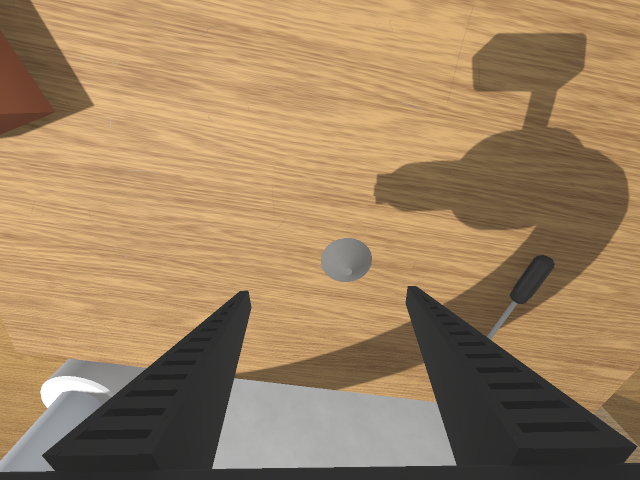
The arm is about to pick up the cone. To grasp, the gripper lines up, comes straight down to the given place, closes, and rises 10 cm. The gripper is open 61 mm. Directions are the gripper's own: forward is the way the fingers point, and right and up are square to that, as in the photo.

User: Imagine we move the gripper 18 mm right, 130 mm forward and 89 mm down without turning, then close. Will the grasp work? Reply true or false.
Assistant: false

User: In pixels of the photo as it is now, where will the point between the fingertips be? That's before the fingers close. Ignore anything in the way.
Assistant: (346, 286)

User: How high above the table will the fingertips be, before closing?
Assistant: 5 mm
